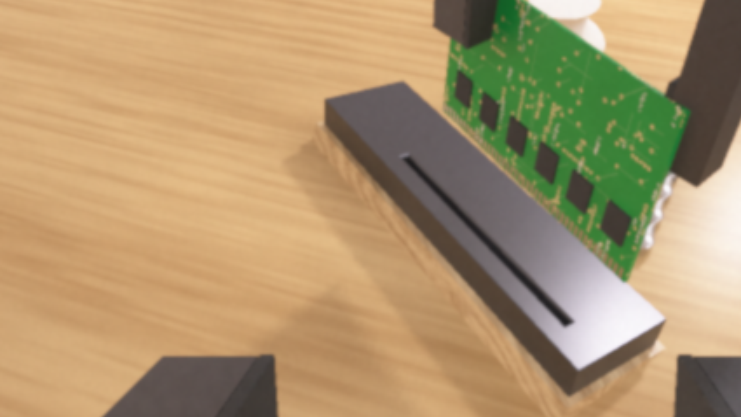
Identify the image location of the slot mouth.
(477, 229)
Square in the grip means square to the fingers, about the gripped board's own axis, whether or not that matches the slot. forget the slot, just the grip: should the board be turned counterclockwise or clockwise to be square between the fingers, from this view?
counterclockwise
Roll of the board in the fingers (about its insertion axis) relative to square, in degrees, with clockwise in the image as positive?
11°
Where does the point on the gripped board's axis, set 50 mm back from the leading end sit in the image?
(555, 33)
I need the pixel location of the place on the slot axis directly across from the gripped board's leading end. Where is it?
(489, 167)
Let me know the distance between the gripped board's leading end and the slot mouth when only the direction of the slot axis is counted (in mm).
25.9 mm
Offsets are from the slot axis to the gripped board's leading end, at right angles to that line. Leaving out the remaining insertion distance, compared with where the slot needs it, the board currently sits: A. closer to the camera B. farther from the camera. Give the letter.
A
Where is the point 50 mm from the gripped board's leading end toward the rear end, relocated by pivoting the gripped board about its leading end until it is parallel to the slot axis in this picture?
(559, 33)
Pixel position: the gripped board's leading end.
(523, 185)
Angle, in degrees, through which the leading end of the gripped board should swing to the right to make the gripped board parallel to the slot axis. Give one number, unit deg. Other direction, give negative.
-1
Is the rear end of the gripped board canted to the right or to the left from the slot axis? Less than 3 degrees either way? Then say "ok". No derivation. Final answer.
ok
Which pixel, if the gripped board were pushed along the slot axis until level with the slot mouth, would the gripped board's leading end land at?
(508, 248)
